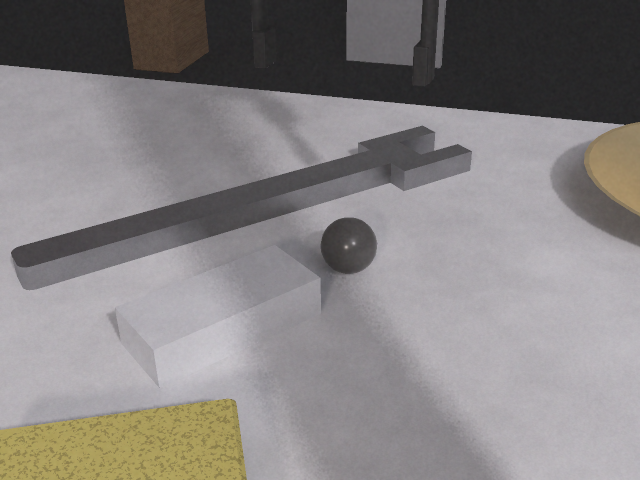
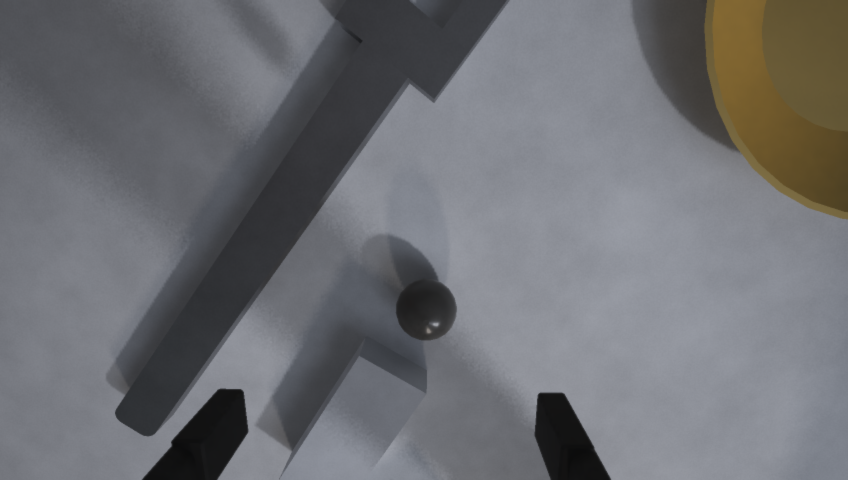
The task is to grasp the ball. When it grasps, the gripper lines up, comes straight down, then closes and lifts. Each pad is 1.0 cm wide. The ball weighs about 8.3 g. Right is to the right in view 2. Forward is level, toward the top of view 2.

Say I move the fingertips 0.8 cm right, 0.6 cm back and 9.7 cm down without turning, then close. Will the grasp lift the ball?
Yes.
